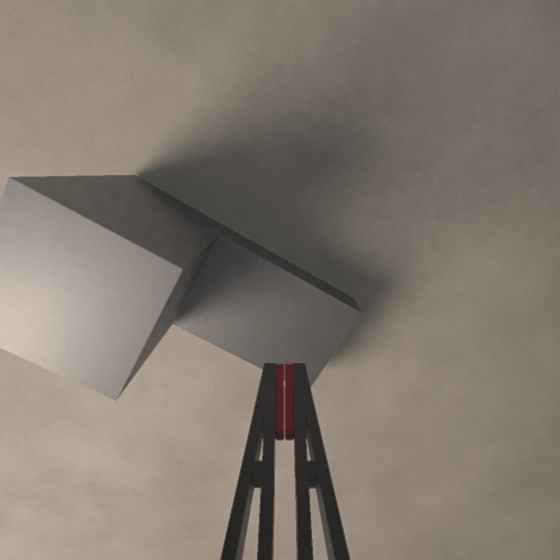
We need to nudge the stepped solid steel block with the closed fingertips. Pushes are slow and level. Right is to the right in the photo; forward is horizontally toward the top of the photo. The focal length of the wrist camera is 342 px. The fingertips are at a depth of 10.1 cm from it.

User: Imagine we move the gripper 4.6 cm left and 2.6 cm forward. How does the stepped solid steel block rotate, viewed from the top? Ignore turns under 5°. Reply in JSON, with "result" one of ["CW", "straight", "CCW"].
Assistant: {"result": "straight"}

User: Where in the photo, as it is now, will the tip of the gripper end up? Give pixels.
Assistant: (114, 282)

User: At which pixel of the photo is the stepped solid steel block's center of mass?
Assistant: (173, 280)

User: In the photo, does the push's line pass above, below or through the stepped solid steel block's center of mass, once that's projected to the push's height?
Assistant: Through it

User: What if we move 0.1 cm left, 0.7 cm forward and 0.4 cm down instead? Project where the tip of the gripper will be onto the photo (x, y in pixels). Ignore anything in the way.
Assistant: (281, 341)

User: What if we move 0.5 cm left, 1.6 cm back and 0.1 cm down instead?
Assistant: (269, 410)

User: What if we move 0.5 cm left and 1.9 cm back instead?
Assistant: (266, 421)

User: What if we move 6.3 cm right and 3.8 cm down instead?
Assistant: (442, 316)

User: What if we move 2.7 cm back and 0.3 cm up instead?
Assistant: (284, 451)

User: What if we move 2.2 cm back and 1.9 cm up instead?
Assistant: (284, 480)
